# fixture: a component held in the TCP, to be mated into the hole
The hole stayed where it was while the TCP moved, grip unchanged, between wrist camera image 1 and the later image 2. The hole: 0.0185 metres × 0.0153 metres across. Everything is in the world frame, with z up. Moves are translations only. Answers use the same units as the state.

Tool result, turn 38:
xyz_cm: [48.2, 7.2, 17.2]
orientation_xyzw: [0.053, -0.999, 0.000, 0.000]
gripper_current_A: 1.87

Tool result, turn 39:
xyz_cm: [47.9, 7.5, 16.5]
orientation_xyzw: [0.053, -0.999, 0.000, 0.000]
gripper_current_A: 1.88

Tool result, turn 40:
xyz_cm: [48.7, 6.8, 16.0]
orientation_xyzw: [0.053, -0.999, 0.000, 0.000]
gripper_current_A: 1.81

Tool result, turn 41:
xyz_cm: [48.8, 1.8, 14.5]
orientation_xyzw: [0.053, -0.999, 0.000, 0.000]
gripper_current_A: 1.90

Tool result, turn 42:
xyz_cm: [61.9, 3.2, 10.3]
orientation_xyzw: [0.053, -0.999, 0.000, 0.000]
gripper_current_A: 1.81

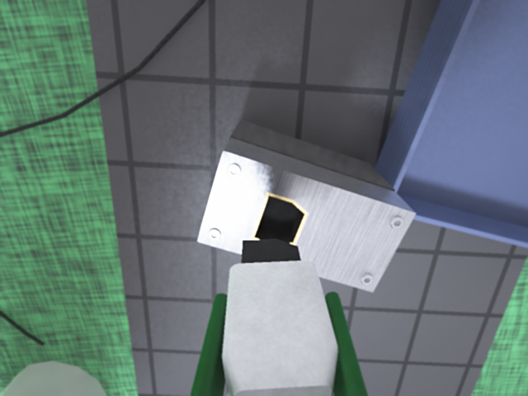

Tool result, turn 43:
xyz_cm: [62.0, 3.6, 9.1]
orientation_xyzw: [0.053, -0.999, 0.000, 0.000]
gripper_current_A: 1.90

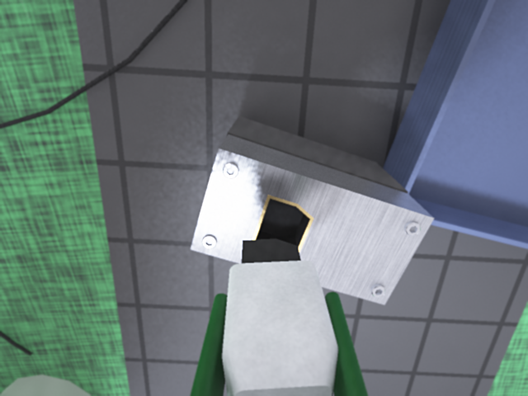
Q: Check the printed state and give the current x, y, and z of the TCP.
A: [62.0, 3.6, 9.1]
